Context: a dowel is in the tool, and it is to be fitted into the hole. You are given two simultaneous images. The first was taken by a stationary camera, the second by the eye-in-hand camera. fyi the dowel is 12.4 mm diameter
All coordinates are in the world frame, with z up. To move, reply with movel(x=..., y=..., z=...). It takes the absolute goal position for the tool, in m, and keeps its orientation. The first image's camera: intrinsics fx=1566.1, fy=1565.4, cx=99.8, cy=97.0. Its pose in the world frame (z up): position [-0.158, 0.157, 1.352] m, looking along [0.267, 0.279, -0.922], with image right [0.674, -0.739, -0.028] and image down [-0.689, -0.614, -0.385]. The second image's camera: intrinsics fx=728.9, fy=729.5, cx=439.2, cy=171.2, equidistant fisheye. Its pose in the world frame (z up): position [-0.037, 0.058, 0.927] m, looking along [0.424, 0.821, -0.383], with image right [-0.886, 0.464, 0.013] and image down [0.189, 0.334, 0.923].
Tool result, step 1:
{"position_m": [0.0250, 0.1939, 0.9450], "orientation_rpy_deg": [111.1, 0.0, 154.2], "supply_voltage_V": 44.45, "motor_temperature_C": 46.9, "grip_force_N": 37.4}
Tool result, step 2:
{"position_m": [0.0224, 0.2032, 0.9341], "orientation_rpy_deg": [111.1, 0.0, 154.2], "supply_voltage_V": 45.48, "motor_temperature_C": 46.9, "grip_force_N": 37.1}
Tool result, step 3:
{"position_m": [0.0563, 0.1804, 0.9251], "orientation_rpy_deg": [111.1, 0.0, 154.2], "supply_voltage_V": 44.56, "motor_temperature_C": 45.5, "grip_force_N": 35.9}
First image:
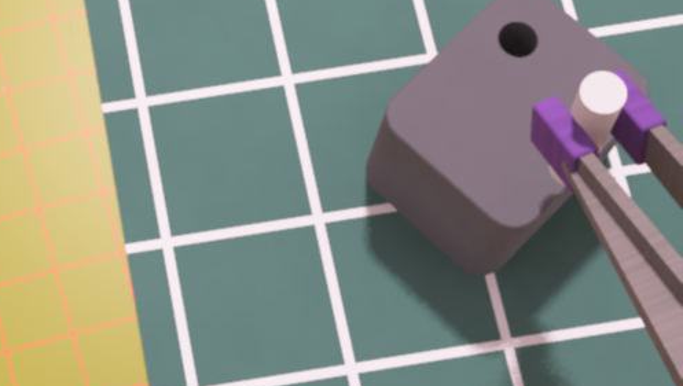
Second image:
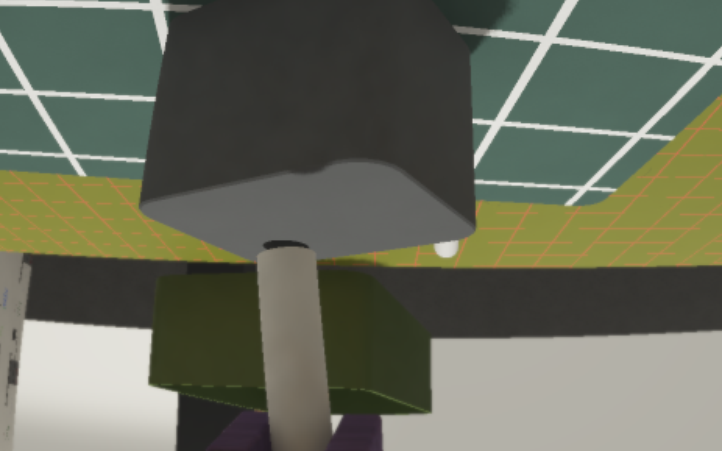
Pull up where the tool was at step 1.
[0.0250, 0.1939, 0.9450]
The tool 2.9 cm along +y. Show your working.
Now at [0.0563, 0.1804, 0.9251]
Move by [0.0000, 0.0290, 0.0000]
x: 0.0563 + 0.0000 = 0.0563
y: 0.1804 + 0.0290 = 0.2094
z: 0.9251 + 0.0000 = 0.9251
Answer: movel(x=0.0563, y=0.2094, z=0.9251)
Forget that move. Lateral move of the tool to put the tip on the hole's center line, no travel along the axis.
movel(x=0.0903, y=0.2208, z=0.9251)
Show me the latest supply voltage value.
44.56 V
